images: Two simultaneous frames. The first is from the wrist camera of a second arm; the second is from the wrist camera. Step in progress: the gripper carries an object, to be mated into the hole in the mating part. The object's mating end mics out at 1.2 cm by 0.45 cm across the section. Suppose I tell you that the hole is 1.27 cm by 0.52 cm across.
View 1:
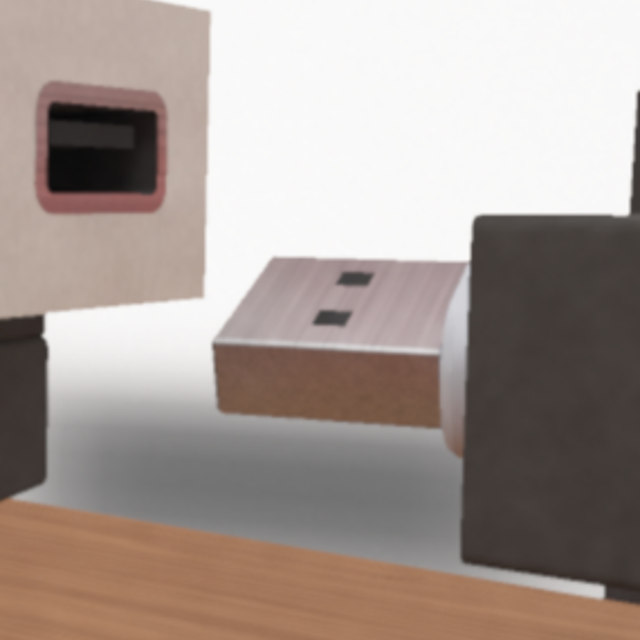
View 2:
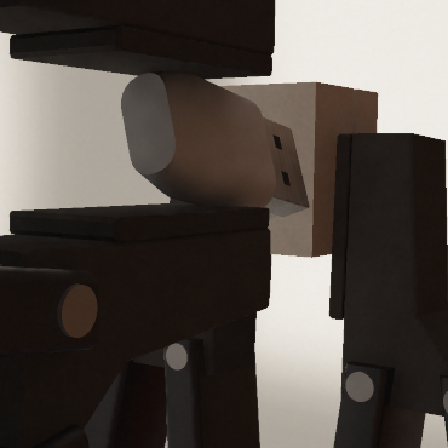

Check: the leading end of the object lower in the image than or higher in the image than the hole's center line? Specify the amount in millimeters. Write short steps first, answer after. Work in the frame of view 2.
Tip at (287, 172), hole at (259, 169)
Gap along the axis ≈ 9.5 mm
Pushed straight in, it lands at (318, 172)
Its miss has a component of 3.6 px toward the bottom of the picture
Scale that way ≈ 6.56 px/mm
Offset = 3.6 / 6.56 = 0.5 mm
Answer: Lower, 0.5 mm

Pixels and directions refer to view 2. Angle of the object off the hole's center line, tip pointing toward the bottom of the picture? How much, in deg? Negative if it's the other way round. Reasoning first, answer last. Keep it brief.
Tip at (287, 172)
30 mm back along its center line: (162, 128)
If it were straight, that would be at (159, 173)
The difference has a component of 44.6 px toward the top of the picture
At about 8.77 px/mm, that's 44.6 / 8.77 = 5.1 mm
Its rear end leans asin(5.1 / 30) = 10° that way, so its tip points toward the bottom of the picture
Answer: 10

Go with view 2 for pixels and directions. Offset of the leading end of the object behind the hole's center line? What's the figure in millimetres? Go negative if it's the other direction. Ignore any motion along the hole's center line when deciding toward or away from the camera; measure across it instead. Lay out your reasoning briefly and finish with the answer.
View 2: tip at (287, 172), hole at (259, 169)
View 1: tip at (244, 331), hole at (104, 150)
Let g be the gap along the axis, d the offset away from view 2's camera, and s the offset downward in view 2
s ≈ 0.5 mm
In view 2 it looks -3.9 mm out along the axis: 0.51 g + 0.86 d = -3.9
In view 1 it looks 7.8 mm out along the axis: 0.86 g + 0.01 d - 0.51 s = 7.8
Solving: g = 9.5 mm, d = -10.2 mm
Answer: -10.2

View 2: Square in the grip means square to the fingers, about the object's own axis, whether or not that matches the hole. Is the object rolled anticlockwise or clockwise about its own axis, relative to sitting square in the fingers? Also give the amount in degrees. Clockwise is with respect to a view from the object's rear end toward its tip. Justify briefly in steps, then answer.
Across its tip, its midline runs from (278, 133) to (296, 213)
Square in the fingers, that would run from (291, 131) to (283, 215)
So it's rolled about 21° anticlockwise
Answer: Anticlockwise, 21 deg

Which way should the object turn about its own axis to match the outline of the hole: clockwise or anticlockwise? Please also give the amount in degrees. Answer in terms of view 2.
Clockwise, 21 deg

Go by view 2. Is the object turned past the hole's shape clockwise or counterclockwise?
counterclockwise
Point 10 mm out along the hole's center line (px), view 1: (259, 149)
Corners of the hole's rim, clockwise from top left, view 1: (46, 100), (158, 110), (156, 194), (45, 193)
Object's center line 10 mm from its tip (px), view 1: (427, 340)
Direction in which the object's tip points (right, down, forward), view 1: [-0.89, -0.04, 0.46]
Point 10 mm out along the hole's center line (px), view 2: (224, 169)
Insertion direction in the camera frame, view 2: [0.58, -0.04, 0.81]
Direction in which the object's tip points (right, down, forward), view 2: [0.57, 0.13, 0.81]
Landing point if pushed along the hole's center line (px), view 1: (98, 321)

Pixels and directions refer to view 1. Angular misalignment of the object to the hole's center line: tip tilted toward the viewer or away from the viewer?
Toward

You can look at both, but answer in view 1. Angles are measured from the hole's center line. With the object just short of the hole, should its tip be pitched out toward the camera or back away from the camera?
Back away from the camera
